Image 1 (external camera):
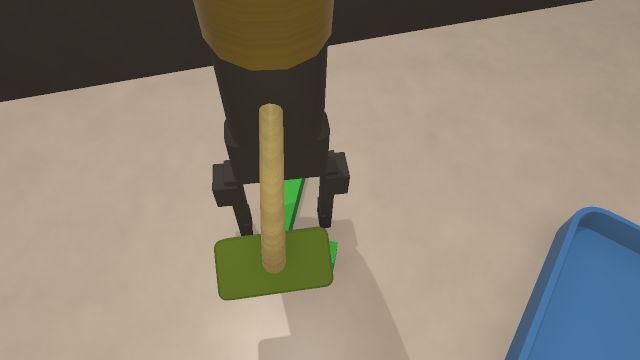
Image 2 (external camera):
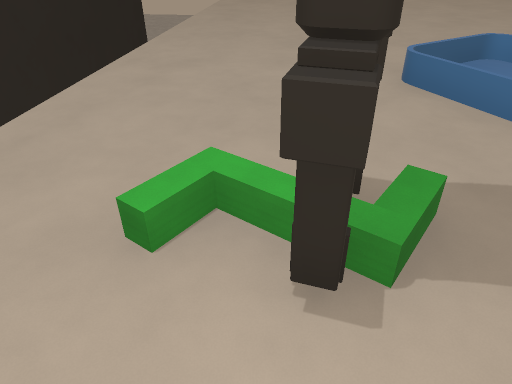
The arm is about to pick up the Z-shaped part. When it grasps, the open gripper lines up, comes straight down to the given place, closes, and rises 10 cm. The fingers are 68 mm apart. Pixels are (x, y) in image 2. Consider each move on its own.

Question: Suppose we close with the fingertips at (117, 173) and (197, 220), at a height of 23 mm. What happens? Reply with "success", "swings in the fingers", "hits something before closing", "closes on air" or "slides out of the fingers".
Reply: success

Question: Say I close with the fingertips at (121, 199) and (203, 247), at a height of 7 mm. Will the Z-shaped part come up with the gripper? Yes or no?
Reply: Yes

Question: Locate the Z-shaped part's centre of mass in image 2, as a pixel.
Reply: (286, 206)

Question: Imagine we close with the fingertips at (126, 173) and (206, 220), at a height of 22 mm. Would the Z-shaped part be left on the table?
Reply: No.

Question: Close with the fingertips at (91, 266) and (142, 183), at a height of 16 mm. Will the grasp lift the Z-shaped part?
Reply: No

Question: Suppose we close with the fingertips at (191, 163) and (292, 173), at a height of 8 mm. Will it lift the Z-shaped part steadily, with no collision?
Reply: No

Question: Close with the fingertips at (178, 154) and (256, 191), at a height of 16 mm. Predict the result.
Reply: A finger hits the Z-shaped part on the way in.

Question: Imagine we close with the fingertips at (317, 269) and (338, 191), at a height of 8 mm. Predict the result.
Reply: It's held firmly, and lifts cleanly.

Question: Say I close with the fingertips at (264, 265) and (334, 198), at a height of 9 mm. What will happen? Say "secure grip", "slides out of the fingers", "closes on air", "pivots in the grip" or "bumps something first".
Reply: secure grip

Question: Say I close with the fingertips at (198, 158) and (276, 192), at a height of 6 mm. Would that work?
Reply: No.
